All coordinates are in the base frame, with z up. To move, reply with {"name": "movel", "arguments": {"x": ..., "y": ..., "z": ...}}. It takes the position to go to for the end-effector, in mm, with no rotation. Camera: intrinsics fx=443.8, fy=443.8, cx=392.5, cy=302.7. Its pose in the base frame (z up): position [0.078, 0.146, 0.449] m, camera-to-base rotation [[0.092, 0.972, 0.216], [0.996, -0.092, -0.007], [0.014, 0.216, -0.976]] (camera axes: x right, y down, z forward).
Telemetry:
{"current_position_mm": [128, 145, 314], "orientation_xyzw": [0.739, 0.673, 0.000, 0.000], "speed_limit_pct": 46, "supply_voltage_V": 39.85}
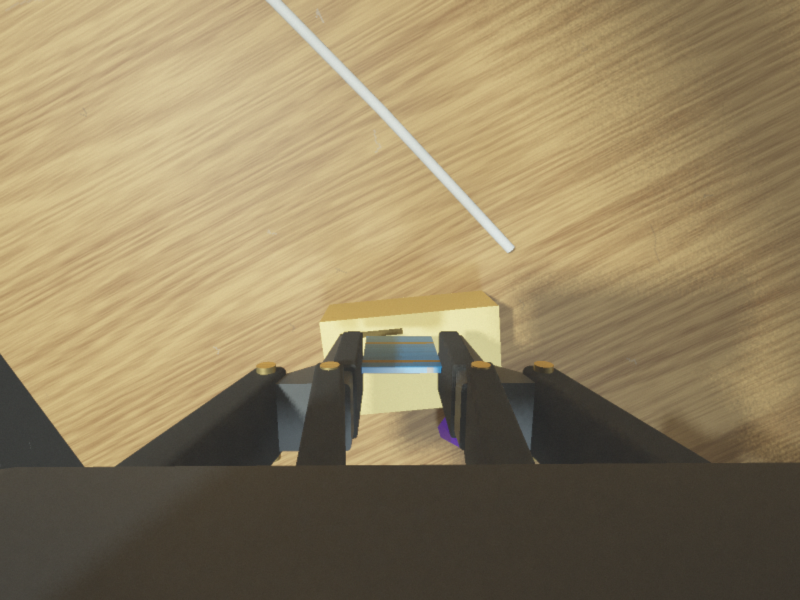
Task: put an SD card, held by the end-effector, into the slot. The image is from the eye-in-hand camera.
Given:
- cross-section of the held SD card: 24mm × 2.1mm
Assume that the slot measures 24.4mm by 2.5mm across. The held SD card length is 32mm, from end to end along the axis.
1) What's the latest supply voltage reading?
39.85 V
